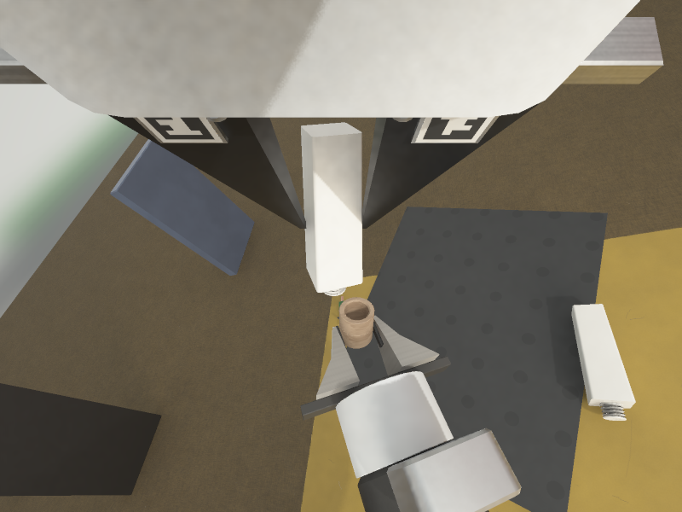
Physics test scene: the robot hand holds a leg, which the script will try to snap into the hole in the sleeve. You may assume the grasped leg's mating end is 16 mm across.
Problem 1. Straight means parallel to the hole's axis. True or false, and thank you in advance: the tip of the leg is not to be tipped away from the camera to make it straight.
False
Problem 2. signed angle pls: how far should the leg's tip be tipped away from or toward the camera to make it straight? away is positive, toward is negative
+5°
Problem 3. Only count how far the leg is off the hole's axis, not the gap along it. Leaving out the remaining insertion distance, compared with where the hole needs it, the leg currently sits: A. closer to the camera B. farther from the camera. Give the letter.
B
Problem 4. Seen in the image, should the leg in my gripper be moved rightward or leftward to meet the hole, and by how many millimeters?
Rightward, 15.2 mm
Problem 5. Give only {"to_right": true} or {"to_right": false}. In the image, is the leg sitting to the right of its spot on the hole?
{"to_right": false}
